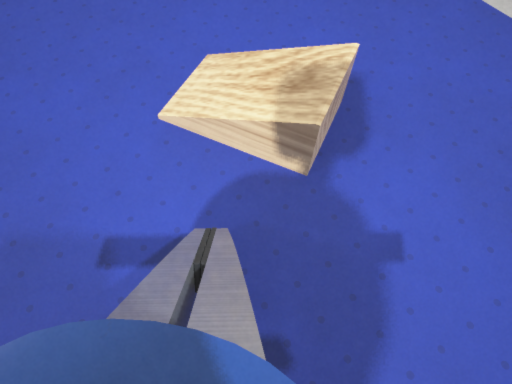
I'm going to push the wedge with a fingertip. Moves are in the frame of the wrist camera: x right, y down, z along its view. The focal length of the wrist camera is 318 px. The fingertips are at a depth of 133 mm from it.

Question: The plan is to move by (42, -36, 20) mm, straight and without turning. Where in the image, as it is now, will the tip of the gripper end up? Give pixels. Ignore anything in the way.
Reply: (304, 158)

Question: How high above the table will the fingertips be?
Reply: 12 mm

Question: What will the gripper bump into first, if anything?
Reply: The wedge

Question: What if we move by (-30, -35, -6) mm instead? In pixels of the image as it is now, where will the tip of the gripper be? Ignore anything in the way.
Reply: (135, 154)

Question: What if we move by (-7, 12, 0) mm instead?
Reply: (195, 267)
